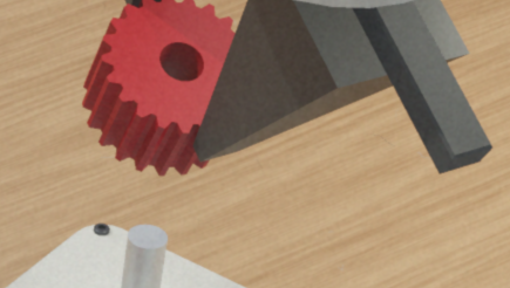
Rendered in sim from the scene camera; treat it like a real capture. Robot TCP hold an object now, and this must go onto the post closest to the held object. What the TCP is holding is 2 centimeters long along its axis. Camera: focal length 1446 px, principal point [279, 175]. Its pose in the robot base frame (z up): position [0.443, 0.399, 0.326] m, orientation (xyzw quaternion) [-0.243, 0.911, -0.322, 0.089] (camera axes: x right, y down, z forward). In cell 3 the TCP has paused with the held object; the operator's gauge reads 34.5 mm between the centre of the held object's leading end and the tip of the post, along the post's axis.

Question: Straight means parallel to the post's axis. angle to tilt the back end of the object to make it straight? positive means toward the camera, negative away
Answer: -26°

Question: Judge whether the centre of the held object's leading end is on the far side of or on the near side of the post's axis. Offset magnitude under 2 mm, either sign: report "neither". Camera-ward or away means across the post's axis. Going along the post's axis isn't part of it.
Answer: far side

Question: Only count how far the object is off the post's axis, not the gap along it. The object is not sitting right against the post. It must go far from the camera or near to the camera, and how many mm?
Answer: Near to the camera, by 3.1 mm.

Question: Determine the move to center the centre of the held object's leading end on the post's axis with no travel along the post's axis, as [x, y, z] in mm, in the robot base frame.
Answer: [-2.8, 1.9, 0.7]

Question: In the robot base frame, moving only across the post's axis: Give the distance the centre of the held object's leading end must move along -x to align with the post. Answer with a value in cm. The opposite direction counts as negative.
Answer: +0.28

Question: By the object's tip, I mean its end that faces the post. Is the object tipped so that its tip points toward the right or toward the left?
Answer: Its tip points toward the left.
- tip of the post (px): [147, 236]
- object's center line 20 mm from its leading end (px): [181, 61]
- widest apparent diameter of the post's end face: 40 px
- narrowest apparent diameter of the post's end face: 24 px
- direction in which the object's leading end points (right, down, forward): [-0.32, 0.45, 0.83]
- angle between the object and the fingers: 0°
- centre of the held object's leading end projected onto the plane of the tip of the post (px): [142, 228]
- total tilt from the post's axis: 28°
